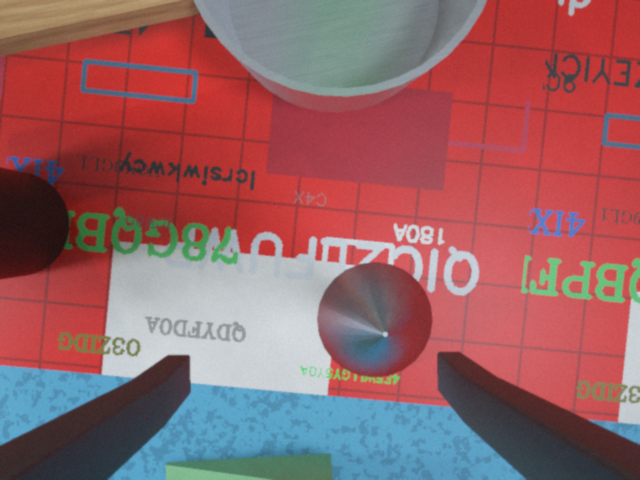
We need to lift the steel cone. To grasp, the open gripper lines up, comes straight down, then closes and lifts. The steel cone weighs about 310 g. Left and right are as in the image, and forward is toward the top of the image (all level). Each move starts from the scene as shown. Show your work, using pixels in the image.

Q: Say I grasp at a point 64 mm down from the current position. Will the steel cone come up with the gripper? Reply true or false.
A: Open fingertips: (225, 334) and (402, 332)
Their height above the table: 23 mm
Way in: a finger hits the steel cone at (403, 329).
Answer: false

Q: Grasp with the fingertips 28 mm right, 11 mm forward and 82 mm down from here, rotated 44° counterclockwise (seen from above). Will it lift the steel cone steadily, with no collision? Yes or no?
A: Open fingertips: (307, 363) and (424, 248)
Their height above the table: 5 mm
Way in: clear.
The fingers overlap it by 29 mm from their tips.
They meet a corner or a slope.
That's too steep for friction to hold.
Answer: No
